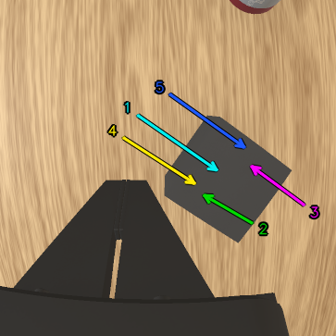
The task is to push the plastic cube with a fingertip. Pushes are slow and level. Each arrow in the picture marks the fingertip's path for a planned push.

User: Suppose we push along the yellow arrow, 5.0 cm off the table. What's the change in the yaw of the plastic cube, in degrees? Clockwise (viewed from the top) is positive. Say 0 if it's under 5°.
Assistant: -20
